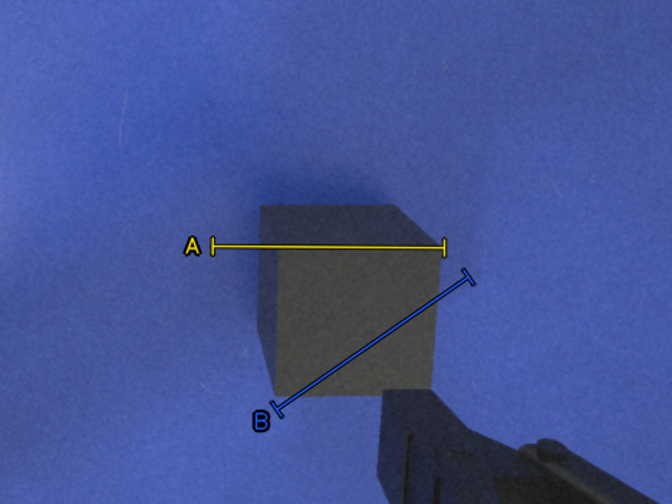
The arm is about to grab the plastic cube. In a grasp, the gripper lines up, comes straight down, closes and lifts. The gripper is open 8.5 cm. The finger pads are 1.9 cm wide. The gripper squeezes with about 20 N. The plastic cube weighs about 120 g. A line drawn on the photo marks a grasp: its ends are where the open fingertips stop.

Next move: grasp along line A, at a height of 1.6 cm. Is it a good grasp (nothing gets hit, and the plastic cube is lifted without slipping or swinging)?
Yes
